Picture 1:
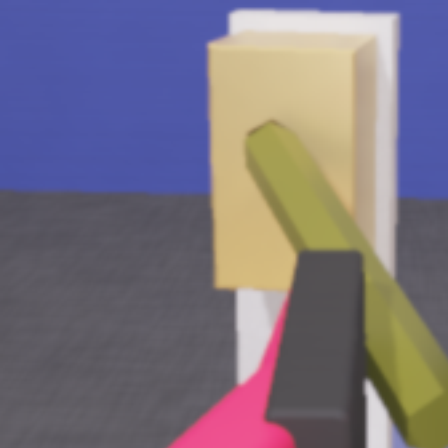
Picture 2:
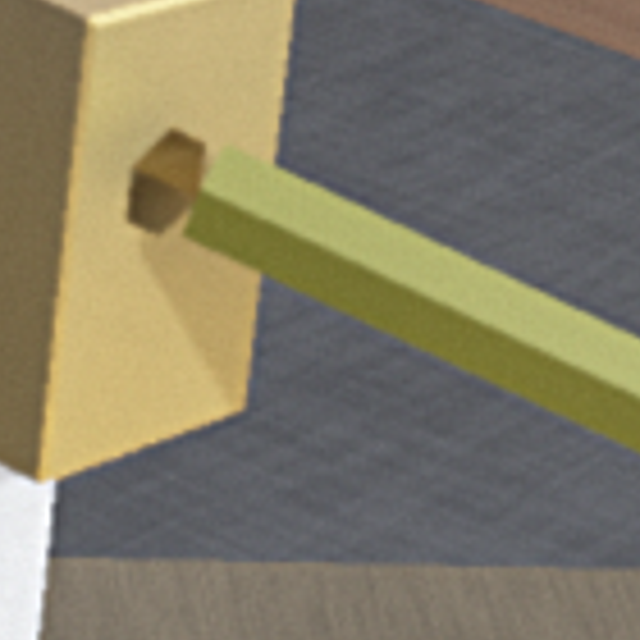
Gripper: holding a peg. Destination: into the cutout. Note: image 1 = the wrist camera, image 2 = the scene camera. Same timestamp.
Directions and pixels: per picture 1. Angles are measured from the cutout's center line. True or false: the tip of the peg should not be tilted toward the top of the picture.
True
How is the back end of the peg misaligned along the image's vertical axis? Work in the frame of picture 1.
Tilted down
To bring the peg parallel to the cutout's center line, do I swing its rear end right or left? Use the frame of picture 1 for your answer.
Left
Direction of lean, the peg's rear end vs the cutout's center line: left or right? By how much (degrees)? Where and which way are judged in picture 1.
Right, 29°
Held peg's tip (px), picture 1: [269, 149]
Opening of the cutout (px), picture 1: [272, 148]
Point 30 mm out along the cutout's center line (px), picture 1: [217, 196]
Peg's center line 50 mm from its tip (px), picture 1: [395, 350]
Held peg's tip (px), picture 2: [204, 189]
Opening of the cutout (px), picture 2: [165, 182]
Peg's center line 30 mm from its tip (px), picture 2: [565, 360]
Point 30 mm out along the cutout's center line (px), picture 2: [463, 324]
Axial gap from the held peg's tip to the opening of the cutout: 4 mm
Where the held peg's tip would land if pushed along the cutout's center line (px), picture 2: [170, 173]
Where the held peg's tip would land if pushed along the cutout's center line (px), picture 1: [275, 144]
